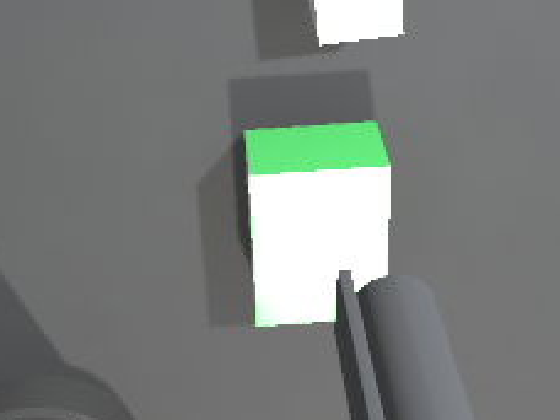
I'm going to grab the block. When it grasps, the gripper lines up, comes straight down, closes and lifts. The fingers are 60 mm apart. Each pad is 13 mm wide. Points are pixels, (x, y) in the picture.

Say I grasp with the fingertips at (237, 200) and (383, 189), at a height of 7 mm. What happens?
It's held firmly, and lifts cleanly.
